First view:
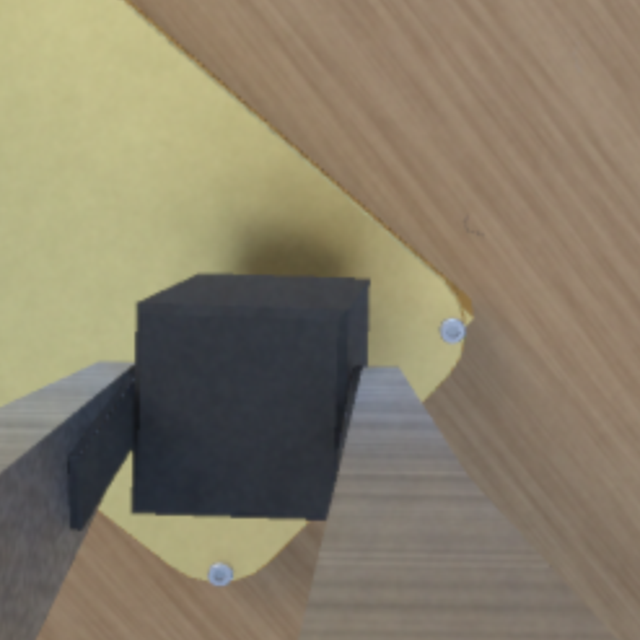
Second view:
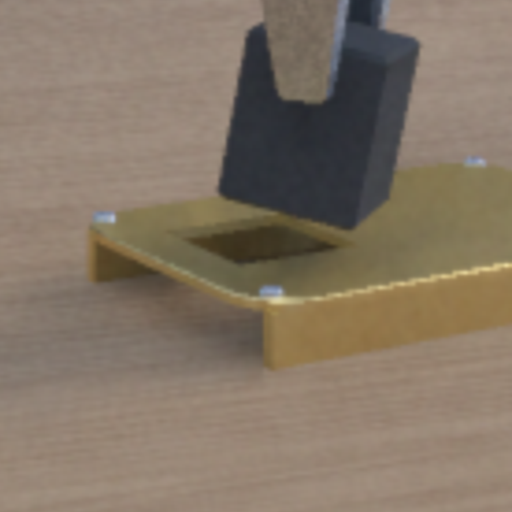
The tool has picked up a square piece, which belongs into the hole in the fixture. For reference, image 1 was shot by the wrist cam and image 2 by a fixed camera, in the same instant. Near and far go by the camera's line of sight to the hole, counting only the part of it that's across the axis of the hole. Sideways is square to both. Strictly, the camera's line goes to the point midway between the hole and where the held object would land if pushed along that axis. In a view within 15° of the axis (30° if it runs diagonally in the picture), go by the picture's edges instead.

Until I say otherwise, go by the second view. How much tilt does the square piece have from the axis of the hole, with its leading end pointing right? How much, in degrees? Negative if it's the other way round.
-10
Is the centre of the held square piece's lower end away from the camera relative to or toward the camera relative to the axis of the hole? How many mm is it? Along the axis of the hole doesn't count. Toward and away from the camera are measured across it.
toward, 13 mm
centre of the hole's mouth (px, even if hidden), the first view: (234, 395)
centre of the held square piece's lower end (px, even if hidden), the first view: (283, 359)
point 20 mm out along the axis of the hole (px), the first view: (211, 448)
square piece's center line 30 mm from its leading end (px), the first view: (244, 406)
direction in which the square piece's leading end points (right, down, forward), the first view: [0.01, -0.02, 1.00]
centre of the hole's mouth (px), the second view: (261, 238)
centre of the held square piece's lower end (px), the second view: (303, 201)
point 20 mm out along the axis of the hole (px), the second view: (262, 140)
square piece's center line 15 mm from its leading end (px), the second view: (318, 127)
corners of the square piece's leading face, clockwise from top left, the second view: (223, 198), (260, 173), (380, 204), (349, 231)
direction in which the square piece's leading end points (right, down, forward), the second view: [-0.20, 0.94, 0.29]
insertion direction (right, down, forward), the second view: [-0.03, 0.95, 0.30]
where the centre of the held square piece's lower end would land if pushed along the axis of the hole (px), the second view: (302, 256)
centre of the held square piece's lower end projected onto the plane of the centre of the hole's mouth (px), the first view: (292, 335)
